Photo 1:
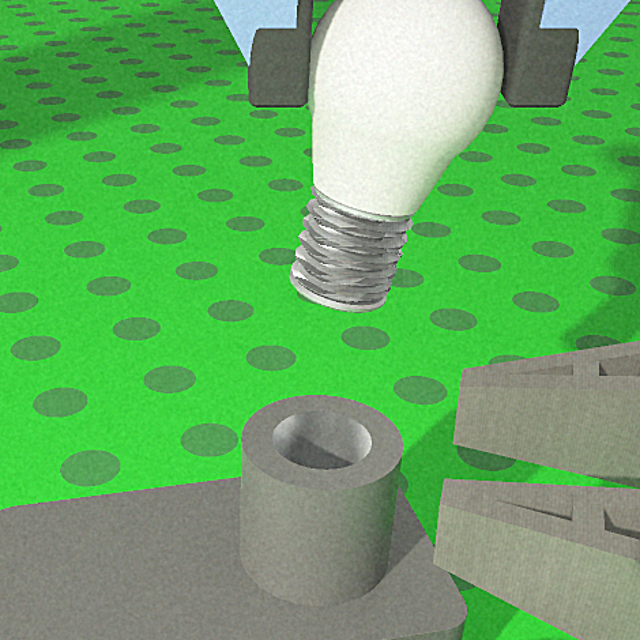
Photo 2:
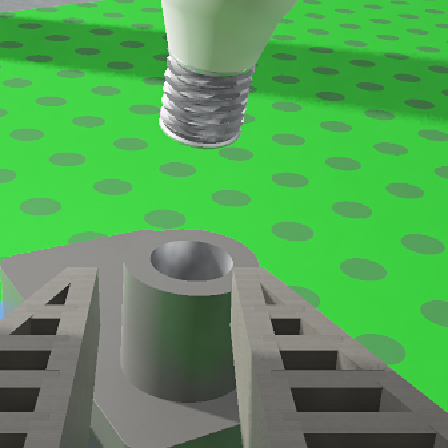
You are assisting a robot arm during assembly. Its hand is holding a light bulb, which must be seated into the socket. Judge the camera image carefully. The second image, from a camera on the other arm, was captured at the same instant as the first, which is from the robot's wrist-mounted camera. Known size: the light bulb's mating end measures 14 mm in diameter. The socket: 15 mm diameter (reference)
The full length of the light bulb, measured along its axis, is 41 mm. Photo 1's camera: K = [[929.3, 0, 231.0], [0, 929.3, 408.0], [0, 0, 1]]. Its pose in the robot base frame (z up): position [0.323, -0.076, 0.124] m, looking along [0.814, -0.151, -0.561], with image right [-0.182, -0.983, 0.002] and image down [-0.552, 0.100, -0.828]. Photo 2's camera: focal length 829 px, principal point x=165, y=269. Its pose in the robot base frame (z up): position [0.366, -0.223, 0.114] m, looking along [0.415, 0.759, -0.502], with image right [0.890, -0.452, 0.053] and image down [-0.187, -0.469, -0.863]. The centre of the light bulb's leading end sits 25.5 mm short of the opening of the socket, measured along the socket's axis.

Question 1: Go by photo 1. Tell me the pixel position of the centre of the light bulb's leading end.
x=336, y=289
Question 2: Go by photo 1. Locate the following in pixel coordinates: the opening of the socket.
x=321, y=439
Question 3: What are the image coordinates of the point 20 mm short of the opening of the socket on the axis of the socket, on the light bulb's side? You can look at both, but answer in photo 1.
x=329, y=323
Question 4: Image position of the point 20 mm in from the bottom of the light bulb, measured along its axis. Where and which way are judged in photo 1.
x=380, y=147
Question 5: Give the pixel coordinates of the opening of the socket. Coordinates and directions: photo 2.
x=191, y=260
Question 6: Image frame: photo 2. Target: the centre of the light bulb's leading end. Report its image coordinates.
x=199, y=127
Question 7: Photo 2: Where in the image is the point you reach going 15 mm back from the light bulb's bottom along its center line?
x=214, y=44
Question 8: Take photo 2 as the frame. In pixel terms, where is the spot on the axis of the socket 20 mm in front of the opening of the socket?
x=199, y=157
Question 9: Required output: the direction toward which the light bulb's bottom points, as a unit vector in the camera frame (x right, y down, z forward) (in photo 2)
[-0.13, 0.74, 0.66]
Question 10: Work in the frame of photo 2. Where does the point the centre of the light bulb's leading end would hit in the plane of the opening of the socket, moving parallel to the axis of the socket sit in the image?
x=189, y=261
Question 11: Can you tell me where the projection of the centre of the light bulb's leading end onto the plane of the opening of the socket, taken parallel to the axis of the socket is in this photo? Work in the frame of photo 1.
x=325, y=441
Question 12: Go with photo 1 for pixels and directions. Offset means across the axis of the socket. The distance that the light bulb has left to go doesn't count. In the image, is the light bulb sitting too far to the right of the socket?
Yes
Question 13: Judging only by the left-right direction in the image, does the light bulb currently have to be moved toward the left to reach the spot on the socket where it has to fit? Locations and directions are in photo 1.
Yes
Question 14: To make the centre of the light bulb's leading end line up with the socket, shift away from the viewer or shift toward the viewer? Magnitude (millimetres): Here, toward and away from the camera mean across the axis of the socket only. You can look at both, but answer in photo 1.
1 mm away
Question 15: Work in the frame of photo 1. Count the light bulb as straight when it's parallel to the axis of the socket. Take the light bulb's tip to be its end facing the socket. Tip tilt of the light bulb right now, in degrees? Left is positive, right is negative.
+12°
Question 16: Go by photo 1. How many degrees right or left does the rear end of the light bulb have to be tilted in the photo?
12° left.
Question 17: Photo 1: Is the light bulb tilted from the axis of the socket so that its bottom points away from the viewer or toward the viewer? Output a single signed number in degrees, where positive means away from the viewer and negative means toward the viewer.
-2
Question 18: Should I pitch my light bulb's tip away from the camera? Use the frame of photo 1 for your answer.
Yes.
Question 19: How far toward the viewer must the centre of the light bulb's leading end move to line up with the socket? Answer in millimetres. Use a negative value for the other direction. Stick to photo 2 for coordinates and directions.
-1
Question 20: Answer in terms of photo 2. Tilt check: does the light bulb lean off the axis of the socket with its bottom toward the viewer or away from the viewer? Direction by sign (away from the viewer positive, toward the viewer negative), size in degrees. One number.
11
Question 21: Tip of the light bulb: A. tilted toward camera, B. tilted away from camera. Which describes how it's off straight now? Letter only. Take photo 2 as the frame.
B
